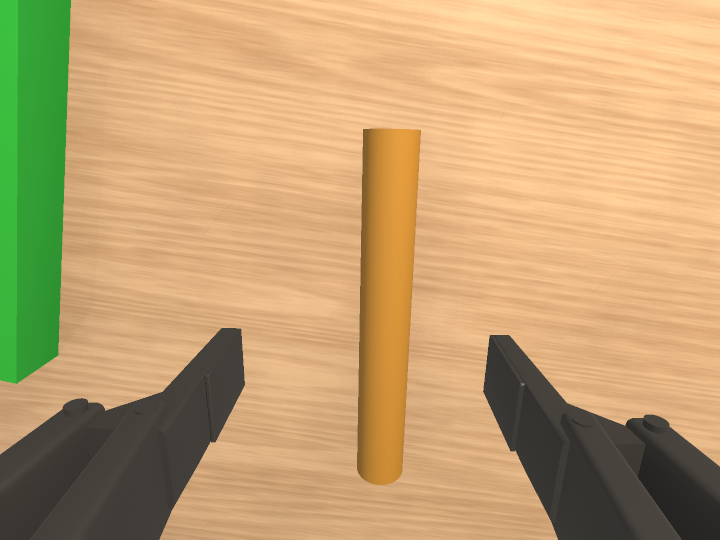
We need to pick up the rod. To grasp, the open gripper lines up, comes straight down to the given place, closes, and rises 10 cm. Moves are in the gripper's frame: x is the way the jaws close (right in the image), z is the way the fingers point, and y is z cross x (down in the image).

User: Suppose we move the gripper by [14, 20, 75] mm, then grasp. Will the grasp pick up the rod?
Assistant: No.

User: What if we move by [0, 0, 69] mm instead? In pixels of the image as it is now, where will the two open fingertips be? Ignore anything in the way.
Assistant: [283, 288] and [448, 292]

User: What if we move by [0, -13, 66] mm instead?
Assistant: [281, 263] and [451, 267]

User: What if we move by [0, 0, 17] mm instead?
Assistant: [256, 334] and [473, 340]

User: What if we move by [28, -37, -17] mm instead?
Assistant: [323, 266] and [626, 273]
